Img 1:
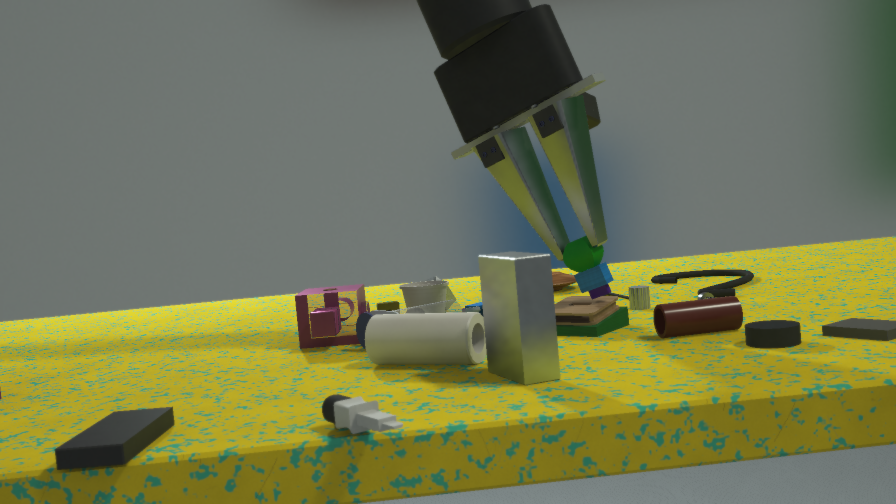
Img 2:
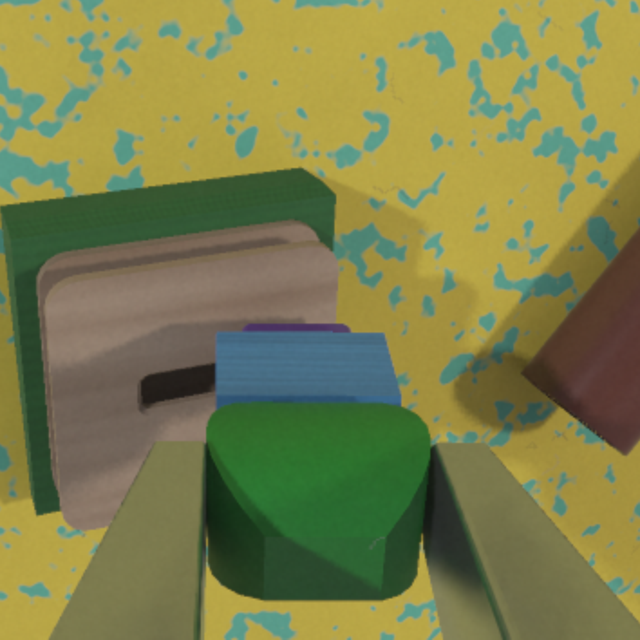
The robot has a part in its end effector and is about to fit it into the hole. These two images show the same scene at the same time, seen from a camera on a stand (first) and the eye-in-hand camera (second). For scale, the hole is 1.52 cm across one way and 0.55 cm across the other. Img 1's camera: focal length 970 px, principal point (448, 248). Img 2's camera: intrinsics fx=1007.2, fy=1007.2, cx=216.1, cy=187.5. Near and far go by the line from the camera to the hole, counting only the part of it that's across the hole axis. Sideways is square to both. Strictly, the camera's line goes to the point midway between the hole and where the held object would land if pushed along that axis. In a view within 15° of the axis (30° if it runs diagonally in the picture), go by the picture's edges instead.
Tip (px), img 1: (601, 295)
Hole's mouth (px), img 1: (580, 303)
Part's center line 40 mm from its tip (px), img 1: (577, 241)
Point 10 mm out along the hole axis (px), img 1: (578, 289)
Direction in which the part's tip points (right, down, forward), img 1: [0.40, 0.92, -0.03]
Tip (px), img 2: (295, 338)
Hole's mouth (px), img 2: (196, 386)
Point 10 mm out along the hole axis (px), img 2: (218, 430)
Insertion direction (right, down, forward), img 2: [-0.30, -0.40, 0.87]
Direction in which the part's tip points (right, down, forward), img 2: [0.01, -0.41, 0.91]
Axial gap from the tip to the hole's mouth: 4 mm
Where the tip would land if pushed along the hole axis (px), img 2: (286, 324)
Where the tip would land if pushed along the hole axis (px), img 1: (602, 300)
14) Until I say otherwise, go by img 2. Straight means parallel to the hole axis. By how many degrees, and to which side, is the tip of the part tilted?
16° to the right
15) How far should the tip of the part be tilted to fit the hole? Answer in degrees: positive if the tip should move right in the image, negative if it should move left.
-16°
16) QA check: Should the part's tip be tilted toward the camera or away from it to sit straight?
The tip should be tilted 9° toward the camera.
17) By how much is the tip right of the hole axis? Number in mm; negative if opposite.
15
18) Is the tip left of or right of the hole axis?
Right
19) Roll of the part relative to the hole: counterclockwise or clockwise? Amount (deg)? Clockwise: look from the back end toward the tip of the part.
0 degrees
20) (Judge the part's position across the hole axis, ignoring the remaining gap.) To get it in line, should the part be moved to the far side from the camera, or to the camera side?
To the far side from the camera, 1 mm.
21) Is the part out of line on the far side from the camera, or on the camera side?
On the camera side, 1 mm.
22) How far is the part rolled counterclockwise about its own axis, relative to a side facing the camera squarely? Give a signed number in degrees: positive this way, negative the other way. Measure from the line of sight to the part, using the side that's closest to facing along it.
-8
